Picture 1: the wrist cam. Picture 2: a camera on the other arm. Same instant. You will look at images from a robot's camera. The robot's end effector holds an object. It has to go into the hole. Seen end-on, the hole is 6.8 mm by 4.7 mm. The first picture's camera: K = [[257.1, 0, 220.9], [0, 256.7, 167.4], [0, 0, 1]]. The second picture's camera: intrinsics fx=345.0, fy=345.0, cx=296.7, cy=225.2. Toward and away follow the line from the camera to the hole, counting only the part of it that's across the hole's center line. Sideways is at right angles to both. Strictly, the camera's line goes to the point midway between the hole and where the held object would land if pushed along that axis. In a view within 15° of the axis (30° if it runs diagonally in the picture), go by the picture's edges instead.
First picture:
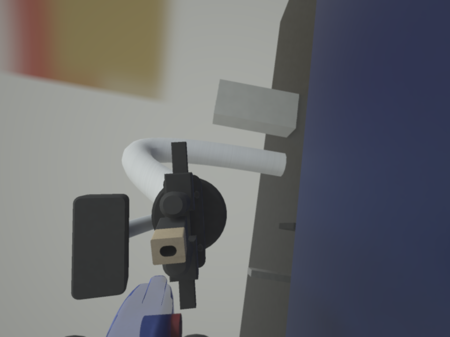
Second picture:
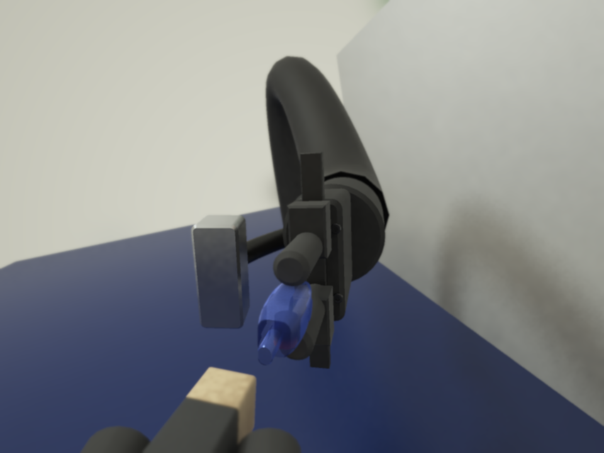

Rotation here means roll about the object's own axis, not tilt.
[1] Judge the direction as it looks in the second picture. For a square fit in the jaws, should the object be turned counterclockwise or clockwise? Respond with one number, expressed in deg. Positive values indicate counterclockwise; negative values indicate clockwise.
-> 5
